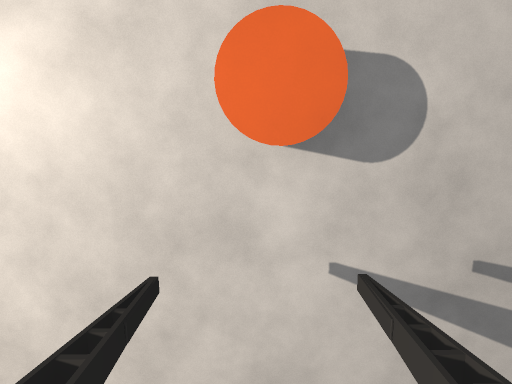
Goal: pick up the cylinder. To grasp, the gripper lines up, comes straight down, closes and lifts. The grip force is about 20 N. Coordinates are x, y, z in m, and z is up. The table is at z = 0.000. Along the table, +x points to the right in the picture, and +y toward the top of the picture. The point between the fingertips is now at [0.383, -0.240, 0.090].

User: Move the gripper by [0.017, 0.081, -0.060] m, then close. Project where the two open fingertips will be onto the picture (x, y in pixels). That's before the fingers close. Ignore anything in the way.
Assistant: [212, 108] and [361, 106]

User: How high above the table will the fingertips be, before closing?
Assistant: 0.029 m

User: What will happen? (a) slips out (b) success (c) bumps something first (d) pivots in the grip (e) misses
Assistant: b

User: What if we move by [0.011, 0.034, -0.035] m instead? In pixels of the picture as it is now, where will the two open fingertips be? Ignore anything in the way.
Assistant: [196, 194] and [360, 192]

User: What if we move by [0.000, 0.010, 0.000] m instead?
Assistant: [157, 264] and [358, 261]

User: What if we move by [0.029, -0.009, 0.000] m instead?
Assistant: [223, 302] and [419, 300]
